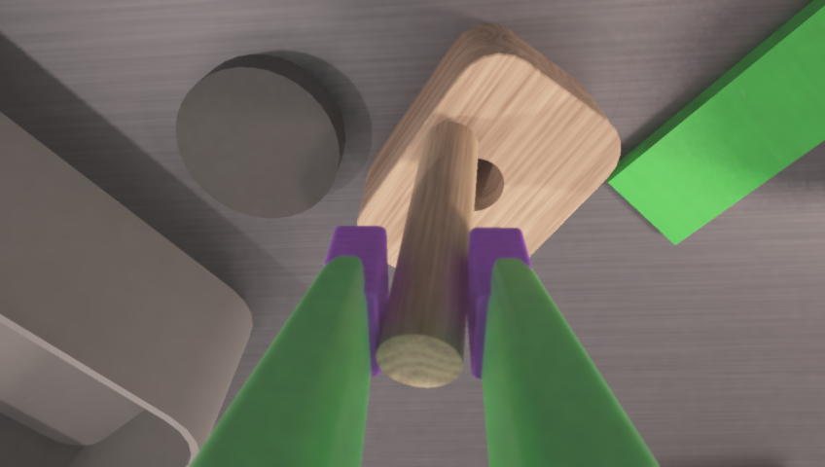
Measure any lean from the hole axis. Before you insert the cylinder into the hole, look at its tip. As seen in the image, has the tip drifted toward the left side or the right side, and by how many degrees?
The right side, 7 degrees

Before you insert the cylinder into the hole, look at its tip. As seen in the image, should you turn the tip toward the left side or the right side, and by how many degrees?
The left side, 7 degrees

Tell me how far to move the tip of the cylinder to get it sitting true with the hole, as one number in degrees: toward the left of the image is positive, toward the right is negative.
7°

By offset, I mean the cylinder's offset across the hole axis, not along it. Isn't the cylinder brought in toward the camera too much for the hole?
Yes

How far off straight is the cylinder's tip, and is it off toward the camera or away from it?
7°, toward the camera

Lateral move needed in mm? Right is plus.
4.4 mm
